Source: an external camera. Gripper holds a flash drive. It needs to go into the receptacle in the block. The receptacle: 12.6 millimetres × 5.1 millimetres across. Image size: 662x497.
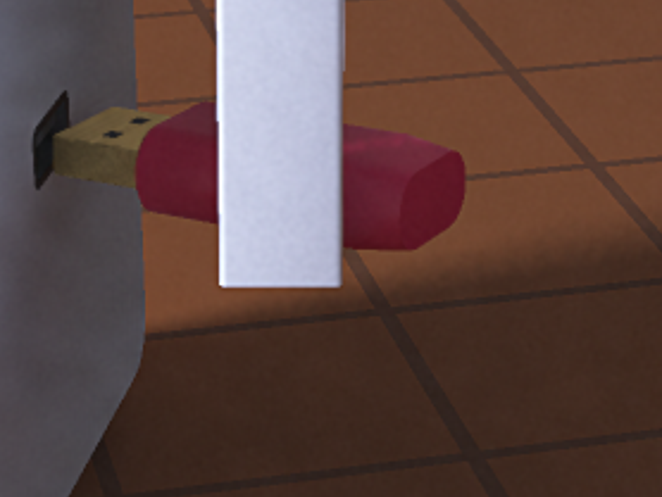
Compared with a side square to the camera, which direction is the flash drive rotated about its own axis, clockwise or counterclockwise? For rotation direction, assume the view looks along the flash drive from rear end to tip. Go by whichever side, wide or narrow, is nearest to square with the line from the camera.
Counterclockwise

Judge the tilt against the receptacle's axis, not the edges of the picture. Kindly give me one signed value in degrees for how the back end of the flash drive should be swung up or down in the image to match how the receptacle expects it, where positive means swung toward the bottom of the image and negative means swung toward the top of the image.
-5.6°

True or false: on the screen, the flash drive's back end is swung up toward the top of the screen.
False

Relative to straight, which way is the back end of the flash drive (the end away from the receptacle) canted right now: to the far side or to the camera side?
Camera side

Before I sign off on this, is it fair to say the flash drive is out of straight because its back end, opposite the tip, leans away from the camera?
No

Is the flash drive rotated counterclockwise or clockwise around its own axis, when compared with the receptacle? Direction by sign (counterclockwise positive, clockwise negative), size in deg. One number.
-2.5

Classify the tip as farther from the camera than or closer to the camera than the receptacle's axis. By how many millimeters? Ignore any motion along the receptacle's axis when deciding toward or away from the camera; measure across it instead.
Farther, 0.9 mm

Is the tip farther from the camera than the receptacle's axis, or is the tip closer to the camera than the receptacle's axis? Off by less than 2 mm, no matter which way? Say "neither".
neither

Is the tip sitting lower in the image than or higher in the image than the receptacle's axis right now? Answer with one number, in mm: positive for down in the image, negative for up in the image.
-0.2
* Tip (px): (83, 139)
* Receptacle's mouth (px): (51, 139)
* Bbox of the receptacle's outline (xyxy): [34, 98, 67, 182]
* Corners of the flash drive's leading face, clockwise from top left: (51, 135), (113, 105), (114, 143), (53, 174)
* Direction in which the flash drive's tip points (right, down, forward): [-0.89, -0.15, 0.44]
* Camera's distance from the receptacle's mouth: 32.0 cm
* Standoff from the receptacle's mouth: 3.4 mm
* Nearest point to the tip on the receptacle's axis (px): (81, 141)
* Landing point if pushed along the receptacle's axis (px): (53, 138)
